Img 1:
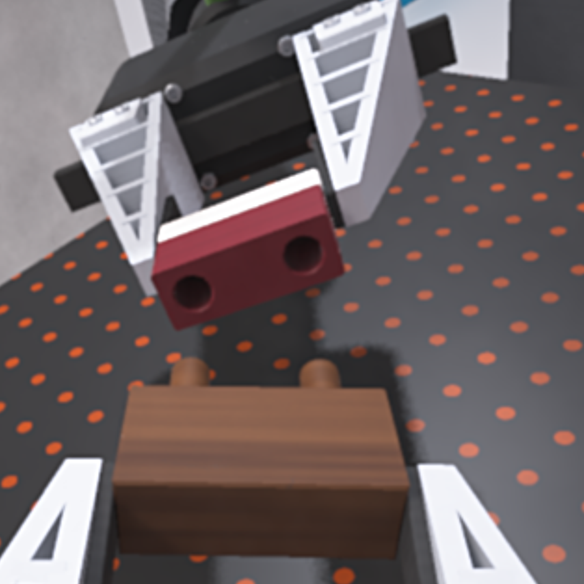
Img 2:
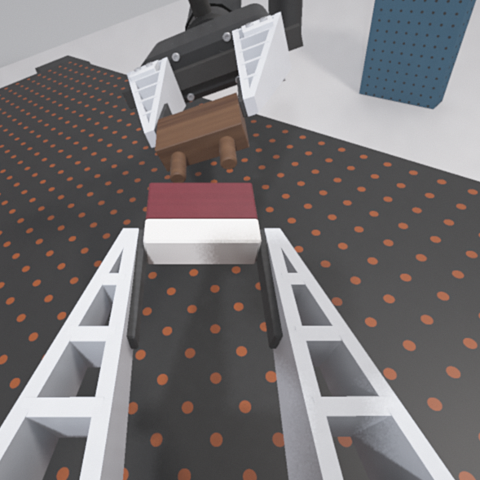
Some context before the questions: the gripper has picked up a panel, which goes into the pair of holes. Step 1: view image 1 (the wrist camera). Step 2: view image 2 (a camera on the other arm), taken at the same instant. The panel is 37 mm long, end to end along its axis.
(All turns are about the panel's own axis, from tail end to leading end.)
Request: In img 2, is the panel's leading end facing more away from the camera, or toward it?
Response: toward
